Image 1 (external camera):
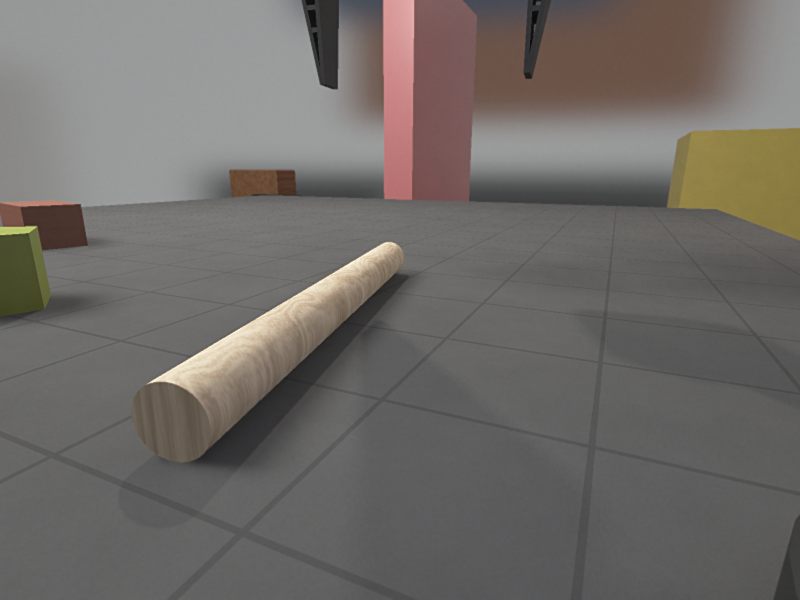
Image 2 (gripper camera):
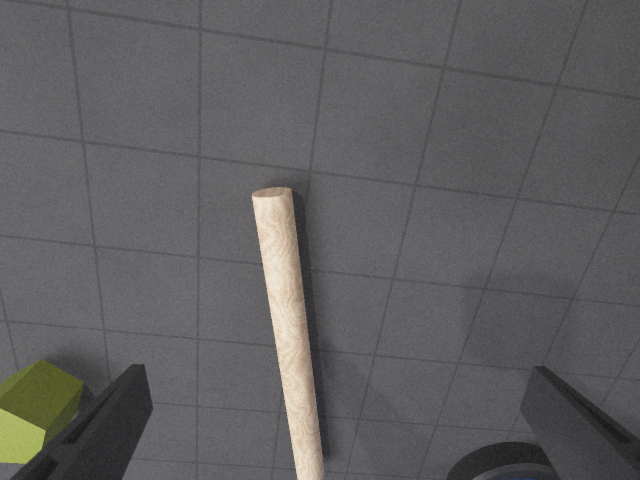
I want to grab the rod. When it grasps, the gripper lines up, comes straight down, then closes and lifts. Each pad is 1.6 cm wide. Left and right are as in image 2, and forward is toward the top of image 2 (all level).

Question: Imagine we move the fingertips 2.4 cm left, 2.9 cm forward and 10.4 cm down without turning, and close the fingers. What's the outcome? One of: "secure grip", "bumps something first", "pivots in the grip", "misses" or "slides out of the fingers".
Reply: secure grip

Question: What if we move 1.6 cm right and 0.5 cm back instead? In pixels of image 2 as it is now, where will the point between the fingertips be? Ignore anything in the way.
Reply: (396, 401)

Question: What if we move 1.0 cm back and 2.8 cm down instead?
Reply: (334, 349)

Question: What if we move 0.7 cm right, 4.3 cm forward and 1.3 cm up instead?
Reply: (388, 273)

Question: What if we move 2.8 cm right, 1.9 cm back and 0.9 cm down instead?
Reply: (422, 410)

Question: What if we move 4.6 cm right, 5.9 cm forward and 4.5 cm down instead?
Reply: (468, 150)

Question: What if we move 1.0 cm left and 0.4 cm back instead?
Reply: (307, 399)

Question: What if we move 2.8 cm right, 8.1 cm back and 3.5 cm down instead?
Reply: (391, 463)
